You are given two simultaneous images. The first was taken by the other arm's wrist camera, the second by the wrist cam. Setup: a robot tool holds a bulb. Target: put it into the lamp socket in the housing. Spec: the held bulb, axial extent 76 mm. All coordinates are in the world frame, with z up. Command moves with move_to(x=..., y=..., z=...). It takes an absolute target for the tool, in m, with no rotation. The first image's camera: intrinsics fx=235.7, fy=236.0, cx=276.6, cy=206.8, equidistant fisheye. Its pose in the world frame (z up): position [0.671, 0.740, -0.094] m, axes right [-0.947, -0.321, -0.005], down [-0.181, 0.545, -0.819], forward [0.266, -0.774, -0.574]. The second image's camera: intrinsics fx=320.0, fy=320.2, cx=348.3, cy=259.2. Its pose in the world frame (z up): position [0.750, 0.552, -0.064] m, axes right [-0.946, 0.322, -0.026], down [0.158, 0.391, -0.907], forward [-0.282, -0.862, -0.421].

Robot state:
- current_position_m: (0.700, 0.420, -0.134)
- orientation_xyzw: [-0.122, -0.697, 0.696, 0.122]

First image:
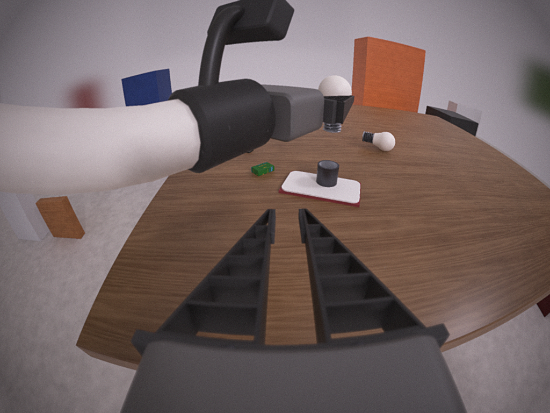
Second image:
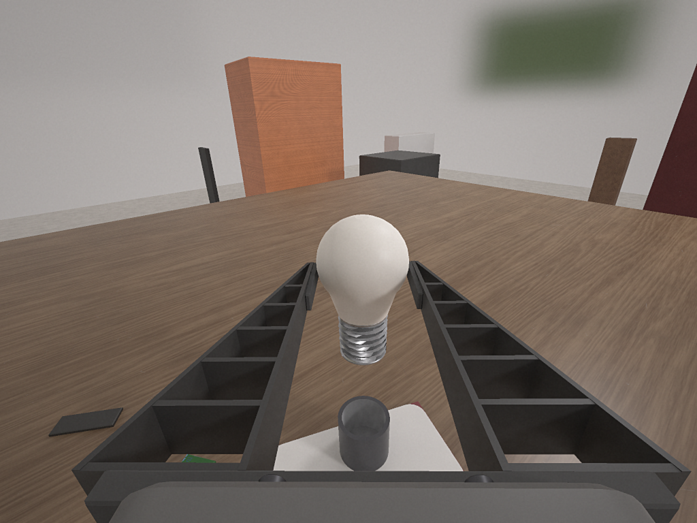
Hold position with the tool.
move_to(x=0.700, y=0.420, z=-0.134)
